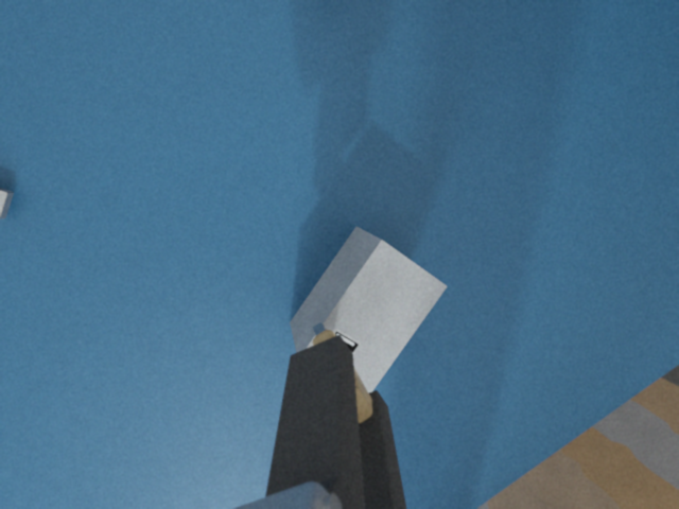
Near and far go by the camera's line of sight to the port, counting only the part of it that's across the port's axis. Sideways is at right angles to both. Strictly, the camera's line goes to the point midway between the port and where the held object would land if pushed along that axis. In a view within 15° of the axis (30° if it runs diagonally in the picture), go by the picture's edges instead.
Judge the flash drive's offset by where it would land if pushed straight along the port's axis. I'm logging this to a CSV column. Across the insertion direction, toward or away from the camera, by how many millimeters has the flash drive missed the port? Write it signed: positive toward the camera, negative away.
9.3
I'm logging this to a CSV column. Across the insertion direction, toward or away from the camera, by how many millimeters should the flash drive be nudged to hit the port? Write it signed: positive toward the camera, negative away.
-9.3
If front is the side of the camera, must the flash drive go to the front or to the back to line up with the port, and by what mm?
To the back, 9.3 mm.
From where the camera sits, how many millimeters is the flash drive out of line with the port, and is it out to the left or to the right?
6.6 mm, to the left
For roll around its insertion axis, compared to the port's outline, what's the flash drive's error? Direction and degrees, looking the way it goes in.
Clockwise 25.0°
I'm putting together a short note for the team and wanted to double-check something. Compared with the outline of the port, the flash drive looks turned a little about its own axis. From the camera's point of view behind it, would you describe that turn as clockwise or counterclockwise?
Clockwise
